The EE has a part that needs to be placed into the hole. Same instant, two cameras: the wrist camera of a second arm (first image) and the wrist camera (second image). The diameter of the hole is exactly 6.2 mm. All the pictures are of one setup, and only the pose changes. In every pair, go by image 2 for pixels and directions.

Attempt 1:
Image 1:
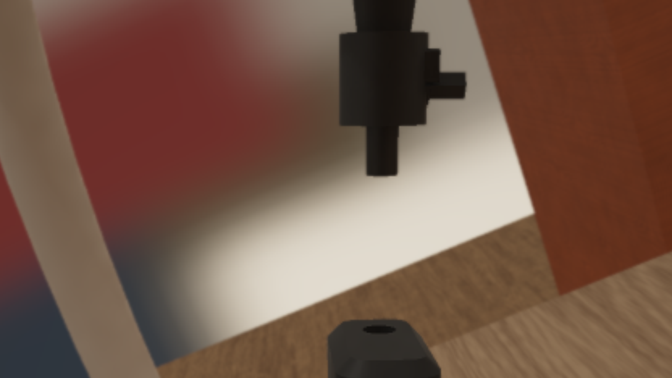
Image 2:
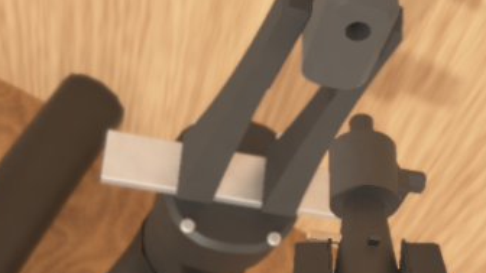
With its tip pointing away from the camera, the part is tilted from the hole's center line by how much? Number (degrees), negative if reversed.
0.0
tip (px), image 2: [361, 120]

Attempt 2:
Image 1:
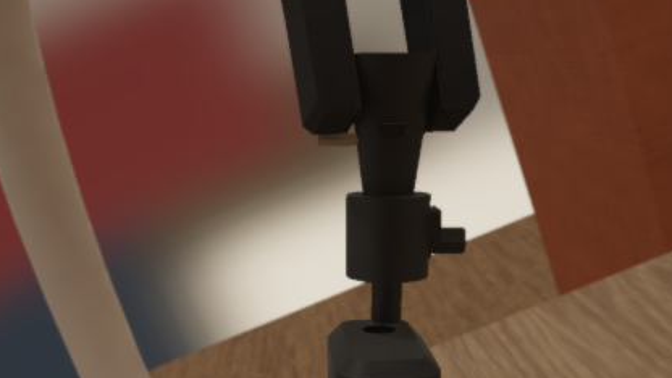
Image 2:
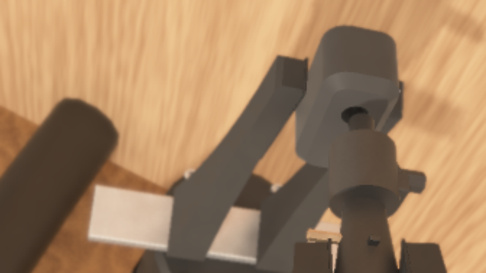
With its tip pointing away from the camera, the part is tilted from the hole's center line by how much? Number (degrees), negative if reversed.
0.0
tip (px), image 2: [361, 120]
